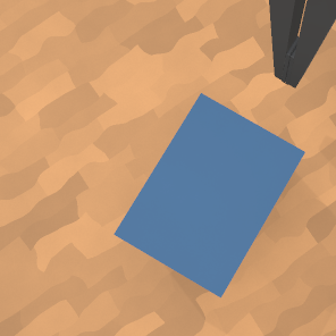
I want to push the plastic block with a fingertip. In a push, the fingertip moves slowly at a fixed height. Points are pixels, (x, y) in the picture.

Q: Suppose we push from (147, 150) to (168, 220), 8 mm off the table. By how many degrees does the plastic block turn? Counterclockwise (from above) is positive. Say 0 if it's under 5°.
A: 25
